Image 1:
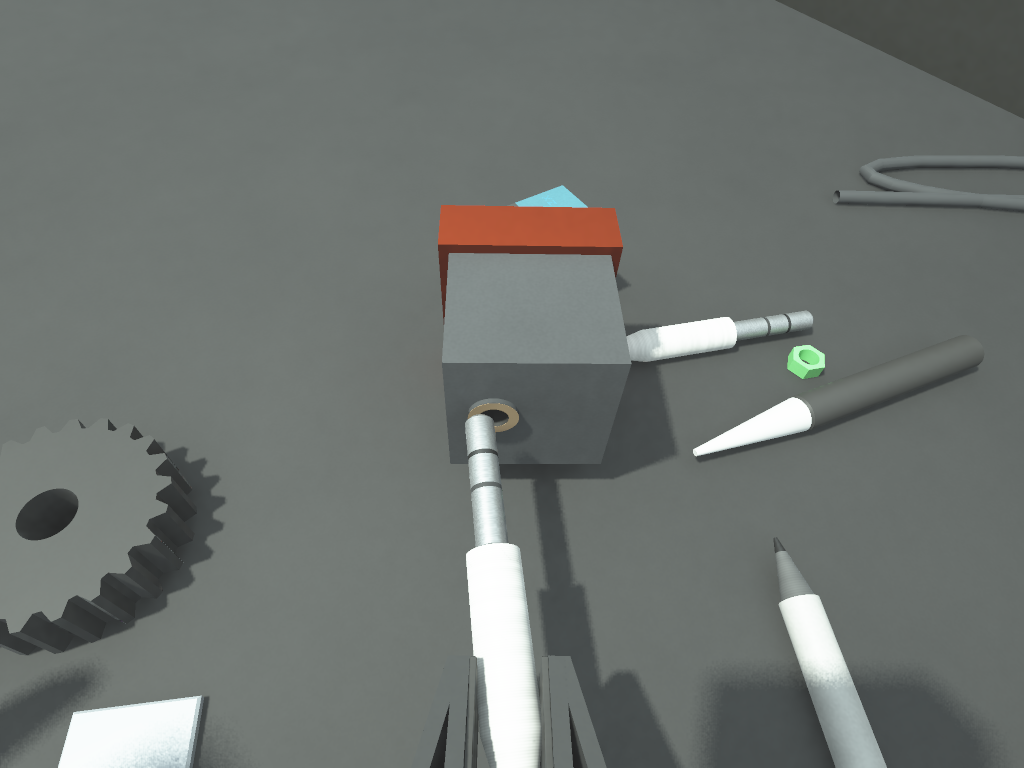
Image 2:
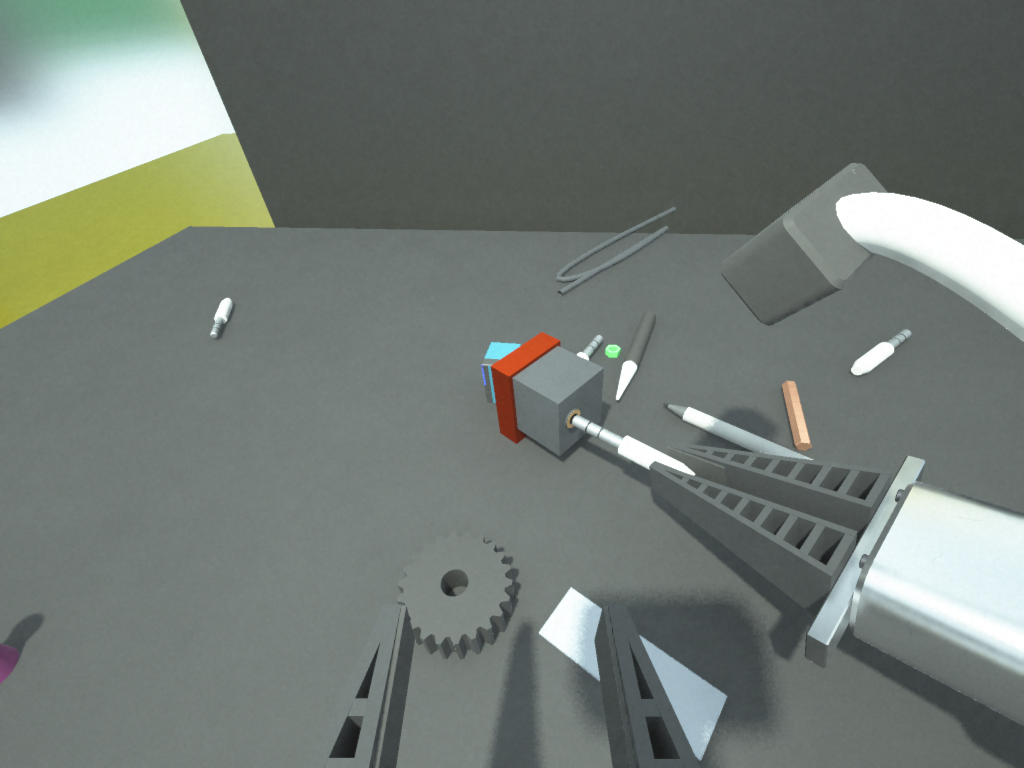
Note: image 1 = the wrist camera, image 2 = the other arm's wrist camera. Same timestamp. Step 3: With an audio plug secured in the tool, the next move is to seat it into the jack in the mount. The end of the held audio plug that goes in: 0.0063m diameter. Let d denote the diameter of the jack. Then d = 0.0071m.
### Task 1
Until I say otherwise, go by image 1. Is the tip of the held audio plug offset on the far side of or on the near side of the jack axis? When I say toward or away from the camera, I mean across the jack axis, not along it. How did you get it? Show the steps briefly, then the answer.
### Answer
Image 1: leading end at [479, 419], jack at [493, 418]
Image 2: leading end at [574, 419], jack at [573, 418]
Let g be the gap along the axis, d the offset away from image 1's camera, and s the offset to the right in image 1
s ≈ -3.2 mm
In image 1 it looks 0.3 mm out along the axis: 0.83 g + 0.56 d + 0.01 s = 0.3
In image 2 it looks 0.2 mm across the axis (down is positive): 0.61 d - 0.79 s = 0.2
Solving: g = 3.0 mm, d = -3.8 mm
So: near side
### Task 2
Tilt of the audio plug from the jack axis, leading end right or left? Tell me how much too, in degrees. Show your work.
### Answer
Leading end at [479, 419]
50 mm back along its center line: [505, 667]
If it were straight, that would be at [475, 666]
The difference has a component of 29.4 px right
At about 5.87 px/mm, that's 29.4 / 5.87 = 5.0 mm
Its rear end leans asin(5.0 / 50) = 6° that way, so its leading end points left
So: 6° left
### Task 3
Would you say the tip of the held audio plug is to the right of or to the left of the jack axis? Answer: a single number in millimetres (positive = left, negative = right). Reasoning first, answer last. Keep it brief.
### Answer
Leading end at [479, 419], jack at [493, 418]
Gap along the axis ≈ 2.9 mm
Pushed straight in, it lands at [479, 408]
Its miss has a component of 14.2 px left
Scale that way ≈ 4.44 px/mm
Offset = 14.2 / 4.44 = 3.2 mm
So: 3.2
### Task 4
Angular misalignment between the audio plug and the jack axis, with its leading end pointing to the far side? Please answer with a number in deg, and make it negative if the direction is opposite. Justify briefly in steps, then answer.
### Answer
If it were straight, the audio plug would be seen about 56° from end-on
It's seen about 59° from end-on
Its rear end leans 59 - 56 = 3° to the far side, so its leading end points to the near side
So: -3
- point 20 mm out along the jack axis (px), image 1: [493, 498]
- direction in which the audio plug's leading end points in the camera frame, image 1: [-0.12, -0.81, 0.57]
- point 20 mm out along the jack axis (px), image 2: [602, 435]
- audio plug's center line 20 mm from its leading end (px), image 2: [606, 436]
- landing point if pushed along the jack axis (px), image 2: [569, 417]
